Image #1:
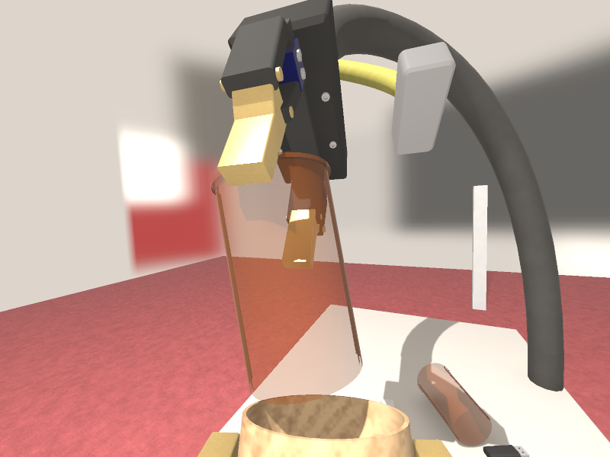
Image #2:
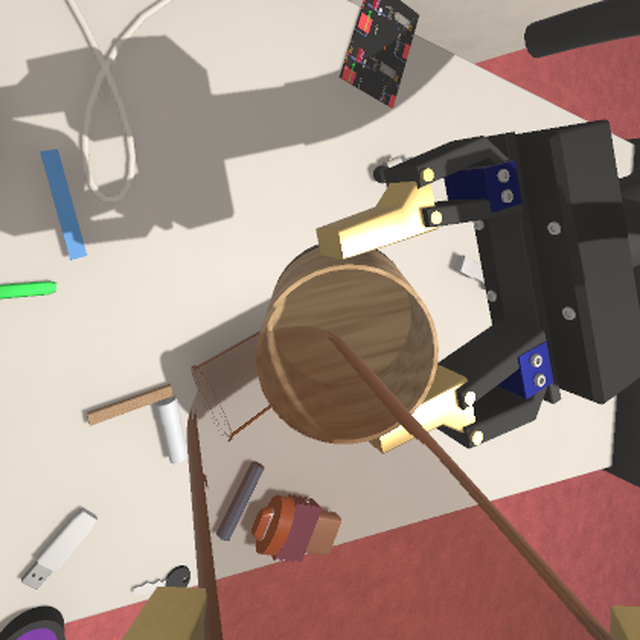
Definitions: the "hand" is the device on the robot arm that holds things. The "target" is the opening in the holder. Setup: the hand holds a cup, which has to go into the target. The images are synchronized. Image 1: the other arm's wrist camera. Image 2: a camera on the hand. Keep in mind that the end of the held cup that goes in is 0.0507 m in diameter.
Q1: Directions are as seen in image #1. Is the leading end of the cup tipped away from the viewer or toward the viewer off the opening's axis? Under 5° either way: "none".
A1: Away

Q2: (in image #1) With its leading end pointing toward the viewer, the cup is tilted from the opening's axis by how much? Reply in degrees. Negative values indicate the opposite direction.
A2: -17.5

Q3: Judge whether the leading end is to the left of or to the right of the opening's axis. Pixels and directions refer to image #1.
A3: Left

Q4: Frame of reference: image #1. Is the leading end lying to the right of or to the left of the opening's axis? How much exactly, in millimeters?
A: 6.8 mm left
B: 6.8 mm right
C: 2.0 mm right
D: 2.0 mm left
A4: A

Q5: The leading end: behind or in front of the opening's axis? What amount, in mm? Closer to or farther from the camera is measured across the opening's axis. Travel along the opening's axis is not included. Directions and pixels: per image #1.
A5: Behind, 21.0 mm

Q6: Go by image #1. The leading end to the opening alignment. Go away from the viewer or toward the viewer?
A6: Toward
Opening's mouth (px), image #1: (323, 410)
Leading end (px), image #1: (306, 369)
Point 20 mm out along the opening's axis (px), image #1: (322, 347)
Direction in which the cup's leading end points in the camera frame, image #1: [0.19, 0.97, -0.15]
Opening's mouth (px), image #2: (349, 355)
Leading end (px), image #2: (283, 411)
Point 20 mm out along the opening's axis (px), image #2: (354, 386)
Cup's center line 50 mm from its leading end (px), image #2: (355, 575)
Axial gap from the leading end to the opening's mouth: 10.5 mm
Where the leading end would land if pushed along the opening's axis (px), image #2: (285, 393)
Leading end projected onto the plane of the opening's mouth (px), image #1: (305, 397)
